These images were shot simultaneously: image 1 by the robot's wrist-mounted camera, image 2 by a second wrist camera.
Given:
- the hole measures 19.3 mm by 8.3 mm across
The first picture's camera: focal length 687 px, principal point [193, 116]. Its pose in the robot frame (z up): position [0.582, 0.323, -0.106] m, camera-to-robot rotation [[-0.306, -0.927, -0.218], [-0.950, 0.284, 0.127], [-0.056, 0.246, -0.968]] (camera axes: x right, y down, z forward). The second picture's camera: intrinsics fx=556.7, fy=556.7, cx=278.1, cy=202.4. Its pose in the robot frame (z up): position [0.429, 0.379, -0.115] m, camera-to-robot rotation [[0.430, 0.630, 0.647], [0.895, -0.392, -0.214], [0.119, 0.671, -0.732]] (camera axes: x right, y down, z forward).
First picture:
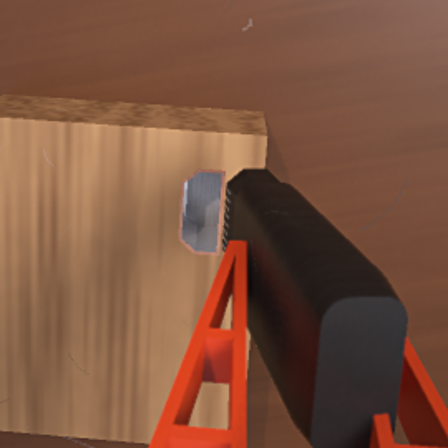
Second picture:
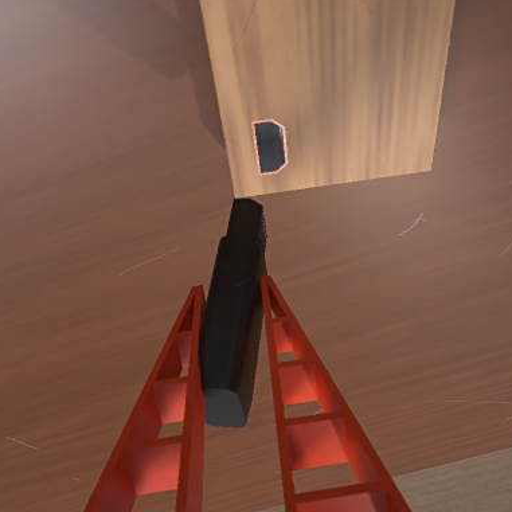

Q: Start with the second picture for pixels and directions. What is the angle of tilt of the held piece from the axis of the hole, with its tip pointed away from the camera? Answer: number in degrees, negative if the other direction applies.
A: -3
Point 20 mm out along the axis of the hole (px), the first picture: [196, 250]
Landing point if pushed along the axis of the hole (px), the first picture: [242, 178]
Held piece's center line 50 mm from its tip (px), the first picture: [340, 352]
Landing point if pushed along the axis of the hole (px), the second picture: [246, 173]
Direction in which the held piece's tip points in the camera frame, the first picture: [-0.17, -0.20, 0.97]
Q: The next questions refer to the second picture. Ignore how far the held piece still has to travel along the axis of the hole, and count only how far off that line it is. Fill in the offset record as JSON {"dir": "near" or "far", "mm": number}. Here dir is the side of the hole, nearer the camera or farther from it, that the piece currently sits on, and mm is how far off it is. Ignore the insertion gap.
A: {"dir": "far", "mm": 8.7}
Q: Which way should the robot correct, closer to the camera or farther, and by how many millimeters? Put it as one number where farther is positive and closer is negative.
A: -8.7 mm
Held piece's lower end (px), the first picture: [243, 215]
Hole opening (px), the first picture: [201, 212]
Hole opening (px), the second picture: [270, 147]
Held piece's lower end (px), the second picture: [251, 220]
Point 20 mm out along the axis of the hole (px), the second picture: [278, 190]
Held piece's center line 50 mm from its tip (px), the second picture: [223, 384]
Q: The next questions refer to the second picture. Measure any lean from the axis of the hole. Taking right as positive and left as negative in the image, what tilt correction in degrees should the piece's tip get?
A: -13°
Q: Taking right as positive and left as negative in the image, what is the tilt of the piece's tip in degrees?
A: 13°
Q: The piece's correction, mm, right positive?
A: 8.8 mm
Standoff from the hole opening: 21.5 mm
